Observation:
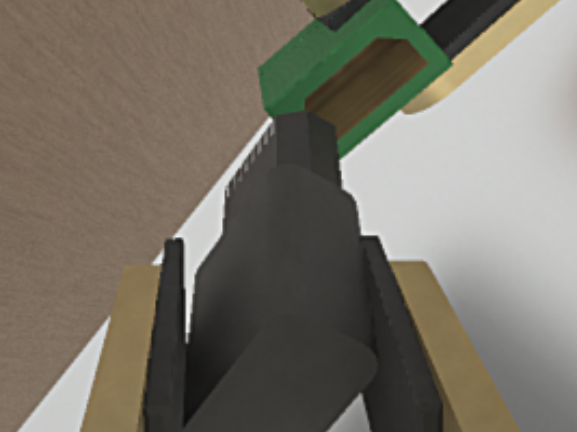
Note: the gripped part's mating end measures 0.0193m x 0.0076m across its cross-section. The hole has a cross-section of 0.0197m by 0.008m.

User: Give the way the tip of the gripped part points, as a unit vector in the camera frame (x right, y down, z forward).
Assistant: [0.05, -0.37, 0.93]

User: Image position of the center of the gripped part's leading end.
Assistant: [273, 163]

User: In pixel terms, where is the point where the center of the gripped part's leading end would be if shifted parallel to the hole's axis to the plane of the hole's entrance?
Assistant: [270, 144]

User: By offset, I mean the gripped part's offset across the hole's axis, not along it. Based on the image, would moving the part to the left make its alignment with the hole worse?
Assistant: Yes

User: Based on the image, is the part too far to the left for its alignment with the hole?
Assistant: Yes

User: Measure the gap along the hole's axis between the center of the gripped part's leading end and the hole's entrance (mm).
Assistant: 7.7

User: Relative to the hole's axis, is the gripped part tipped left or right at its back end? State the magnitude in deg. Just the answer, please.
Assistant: 7° left

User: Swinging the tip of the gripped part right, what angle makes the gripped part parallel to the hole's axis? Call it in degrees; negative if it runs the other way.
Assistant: -7

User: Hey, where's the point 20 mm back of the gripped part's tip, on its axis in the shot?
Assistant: [274, 256]

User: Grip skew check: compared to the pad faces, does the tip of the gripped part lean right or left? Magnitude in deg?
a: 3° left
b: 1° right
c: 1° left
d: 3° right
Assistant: d

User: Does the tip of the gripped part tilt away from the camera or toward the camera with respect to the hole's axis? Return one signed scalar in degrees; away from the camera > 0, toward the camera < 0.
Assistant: -11

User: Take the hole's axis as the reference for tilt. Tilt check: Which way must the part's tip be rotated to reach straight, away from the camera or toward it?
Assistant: The tip must be rotated 11° away from the camera.

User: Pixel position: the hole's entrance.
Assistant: [358, 88]

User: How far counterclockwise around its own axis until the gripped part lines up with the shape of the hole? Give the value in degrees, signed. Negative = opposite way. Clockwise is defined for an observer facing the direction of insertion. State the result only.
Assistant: -18

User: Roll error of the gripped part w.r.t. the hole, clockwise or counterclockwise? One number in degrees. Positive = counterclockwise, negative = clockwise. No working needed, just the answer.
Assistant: 18

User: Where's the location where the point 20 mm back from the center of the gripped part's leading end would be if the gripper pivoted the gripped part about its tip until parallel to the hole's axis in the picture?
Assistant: [283, 224]

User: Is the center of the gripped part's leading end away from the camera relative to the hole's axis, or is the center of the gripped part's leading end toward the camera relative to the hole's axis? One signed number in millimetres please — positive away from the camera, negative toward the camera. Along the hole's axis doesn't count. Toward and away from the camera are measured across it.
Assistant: 4.2

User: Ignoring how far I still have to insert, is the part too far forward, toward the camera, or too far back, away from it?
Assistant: It's too far back.
